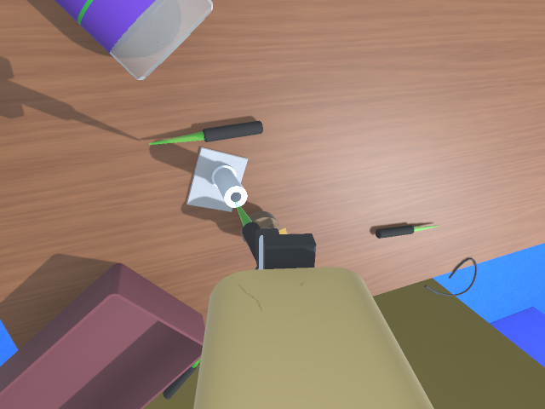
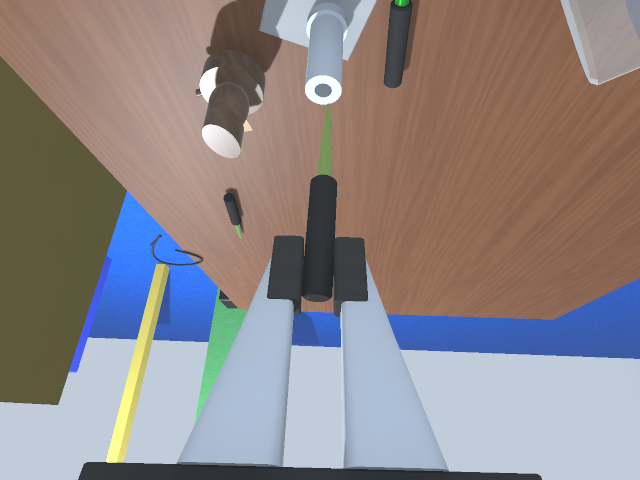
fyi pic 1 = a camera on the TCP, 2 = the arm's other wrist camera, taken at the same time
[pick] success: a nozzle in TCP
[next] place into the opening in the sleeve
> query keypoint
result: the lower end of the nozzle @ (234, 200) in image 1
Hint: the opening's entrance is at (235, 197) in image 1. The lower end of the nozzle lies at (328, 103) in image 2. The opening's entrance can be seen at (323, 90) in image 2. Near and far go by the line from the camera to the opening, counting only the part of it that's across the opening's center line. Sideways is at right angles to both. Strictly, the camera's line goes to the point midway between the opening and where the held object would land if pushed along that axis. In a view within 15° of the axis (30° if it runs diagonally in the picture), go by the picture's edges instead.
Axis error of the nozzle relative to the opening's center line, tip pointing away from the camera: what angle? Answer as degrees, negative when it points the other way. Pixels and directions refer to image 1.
0

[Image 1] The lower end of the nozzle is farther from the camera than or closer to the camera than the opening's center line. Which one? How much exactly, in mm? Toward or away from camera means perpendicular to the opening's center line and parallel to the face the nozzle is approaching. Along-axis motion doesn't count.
Closer, 4.1 mm
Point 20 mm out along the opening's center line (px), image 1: (242, 208)
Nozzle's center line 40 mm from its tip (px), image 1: (250, 228)
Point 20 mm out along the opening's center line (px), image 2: (321, 124)
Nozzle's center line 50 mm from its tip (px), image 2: (322, 200)
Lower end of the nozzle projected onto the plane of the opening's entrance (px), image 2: (329, 85)
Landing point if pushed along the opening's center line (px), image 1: (231, 193)

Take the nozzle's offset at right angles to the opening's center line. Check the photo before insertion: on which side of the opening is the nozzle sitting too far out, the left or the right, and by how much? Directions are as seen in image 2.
The right, 2.8 mm

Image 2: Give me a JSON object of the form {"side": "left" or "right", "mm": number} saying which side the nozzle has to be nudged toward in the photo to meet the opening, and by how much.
{"side": "left", "mm": 2.8}
